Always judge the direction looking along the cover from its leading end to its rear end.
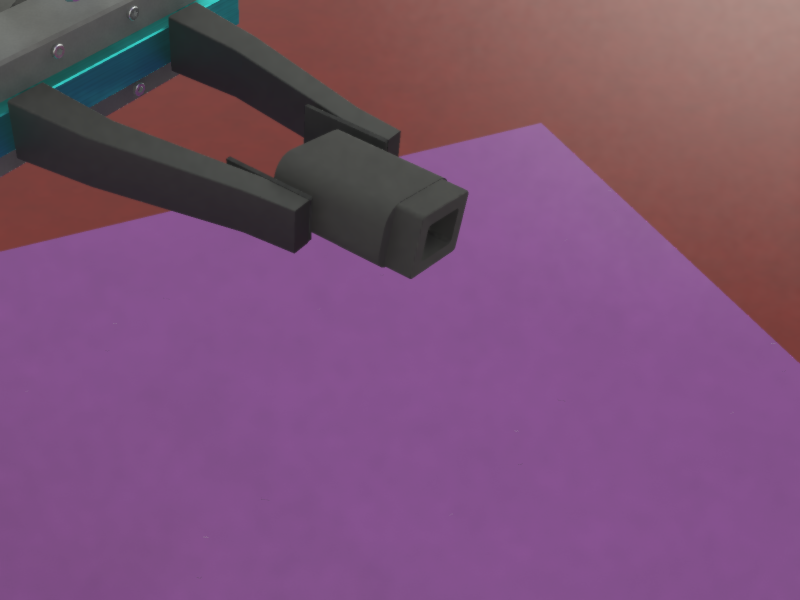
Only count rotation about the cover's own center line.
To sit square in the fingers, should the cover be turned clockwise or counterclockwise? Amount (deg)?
11 degrees counterclockwise
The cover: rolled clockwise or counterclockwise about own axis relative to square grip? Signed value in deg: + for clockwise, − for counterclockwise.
11
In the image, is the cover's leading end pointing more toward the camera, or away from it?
Toward
